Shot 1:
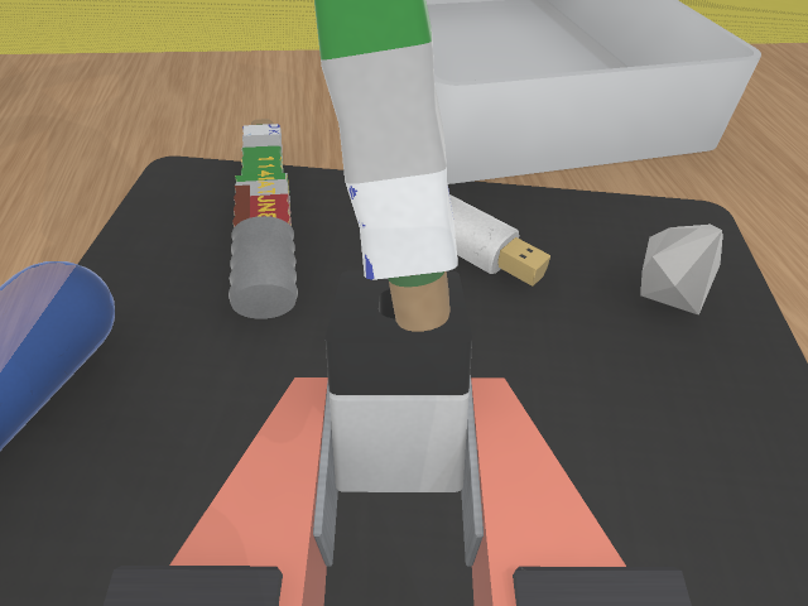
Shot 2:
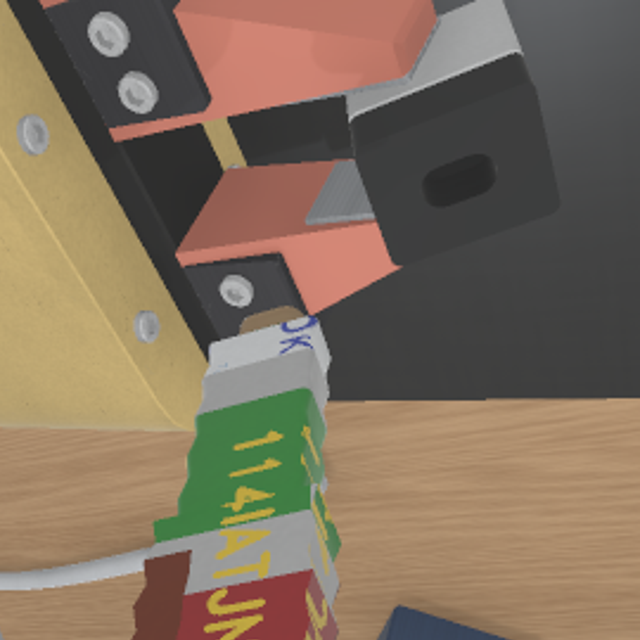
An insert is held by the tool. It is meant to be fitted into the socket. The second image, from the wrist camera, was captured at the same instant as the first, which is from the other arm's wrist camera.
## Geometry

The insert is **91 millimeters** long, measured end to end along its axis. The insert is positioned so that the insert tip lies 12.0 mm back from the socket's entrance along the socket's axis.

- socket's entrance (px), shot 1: (399, 302)
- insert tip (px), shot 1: (423, 307)
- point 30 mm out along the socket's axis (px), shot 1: (398, 56)
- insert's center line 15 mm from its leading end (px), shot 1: (395, 127)
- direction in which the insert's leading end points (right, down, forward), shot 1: [0.15, 0.87, 0.48]
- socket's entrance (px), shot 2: (458, 181)
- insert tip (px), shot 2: (273, 326)
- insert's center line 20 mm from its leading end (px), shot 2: (260, 422)
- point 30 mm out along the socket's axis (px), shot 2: (499, 340)
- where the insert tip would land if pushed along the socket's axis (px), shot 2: (270, 267)
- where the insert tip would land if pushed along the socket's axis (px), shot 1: (421, 421)

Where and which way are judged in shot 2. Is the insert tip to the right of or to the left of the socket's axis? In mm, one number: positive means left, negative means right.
23.8

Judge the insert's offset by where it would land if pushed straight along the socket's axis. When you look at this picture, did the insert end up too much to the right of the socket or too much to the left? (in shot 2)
left

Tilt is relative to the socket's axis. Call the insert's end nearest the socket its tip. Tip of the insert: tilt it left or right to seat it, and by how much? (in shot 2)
Left by 4°

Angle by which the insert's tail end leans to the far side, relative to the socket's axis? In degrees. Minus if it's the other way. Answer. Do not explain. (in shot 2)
-8

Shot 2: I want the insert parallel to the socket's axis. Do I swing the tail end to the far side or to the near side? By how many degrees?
far side, 8 degrees

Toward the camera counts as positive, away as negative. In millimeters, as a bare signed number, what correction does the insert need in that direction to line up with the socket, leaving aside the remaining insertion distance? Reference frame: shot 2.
6.9
